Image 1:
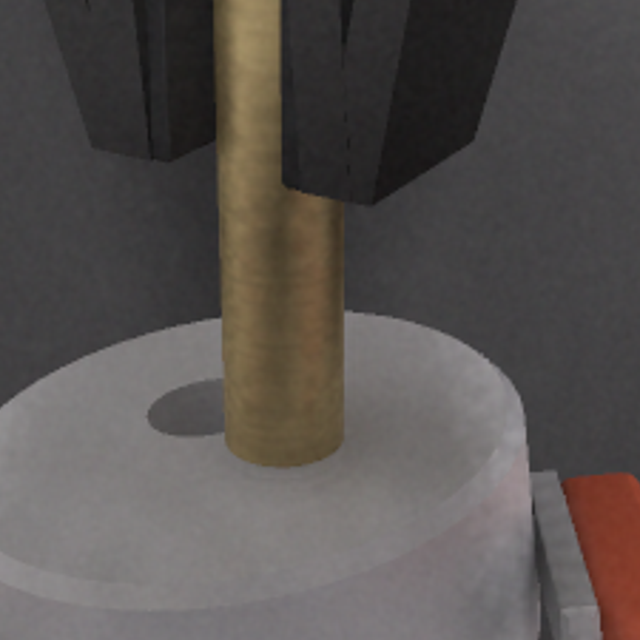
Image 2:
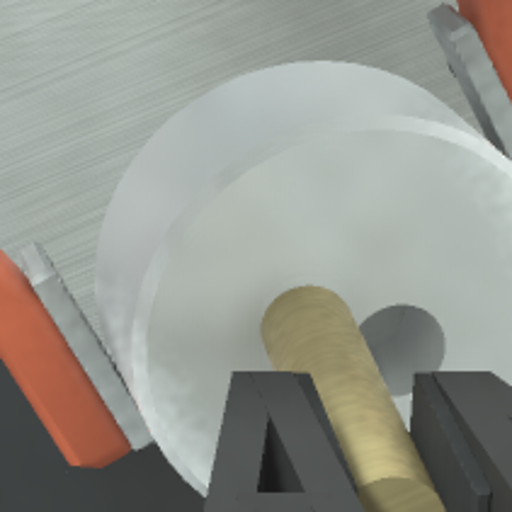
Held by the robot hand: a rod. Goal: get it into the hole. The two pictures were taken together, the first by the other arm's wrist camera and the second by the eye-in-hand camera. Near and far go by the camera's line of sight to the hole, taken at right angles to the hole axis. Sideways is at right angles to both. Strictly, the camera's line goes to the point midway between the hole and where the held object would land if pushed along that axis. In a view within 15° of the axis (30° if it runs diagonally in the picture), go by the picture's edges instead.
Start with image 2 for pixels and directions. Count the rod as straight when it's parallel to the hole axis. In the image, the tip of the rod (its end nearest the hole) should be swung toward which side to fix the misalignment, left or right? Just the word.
left

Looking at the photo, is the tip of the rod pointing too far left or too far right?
It's pointing too far right.

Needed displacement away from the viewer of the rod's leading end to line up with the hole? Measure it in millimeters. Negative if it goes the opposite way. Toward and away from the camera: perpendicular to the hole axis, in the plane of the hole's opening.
7.1

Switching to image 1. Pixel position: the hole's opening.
(208, 406)

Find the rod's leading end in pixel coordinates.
(284, 436)

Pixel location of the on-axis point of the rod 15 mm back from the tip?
(282, 220)

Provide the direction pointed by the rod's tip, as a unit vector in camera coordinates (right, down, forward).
[-0.02, 0.94, 0.33]

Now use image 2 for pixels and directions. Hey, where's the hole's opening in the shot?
(397, 351)

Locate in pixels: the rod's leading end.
(306, 327)

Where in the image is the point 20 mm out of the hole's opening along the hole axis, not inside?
(486, 460)

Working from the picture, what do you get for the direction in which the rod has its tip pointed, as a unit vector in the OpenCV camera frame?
[0.00, -0.29, 0.96]

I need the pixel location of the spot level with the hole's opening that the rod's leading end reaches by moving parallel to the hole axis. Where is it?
(304, 325)

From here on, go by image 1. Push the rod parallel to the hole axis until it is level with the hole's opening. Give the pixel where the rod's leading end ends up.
(285, 444)

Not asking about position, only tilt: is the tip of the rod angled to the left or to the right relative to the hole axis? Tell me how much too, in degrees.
6 degrees left

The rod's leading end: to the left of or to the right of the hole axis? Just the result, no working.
Right

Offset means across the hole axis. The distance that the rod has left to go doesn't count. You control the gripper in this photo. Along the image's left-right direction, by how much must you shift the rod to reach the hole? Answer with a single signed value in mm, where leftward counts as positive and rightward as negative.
+4.7 mm
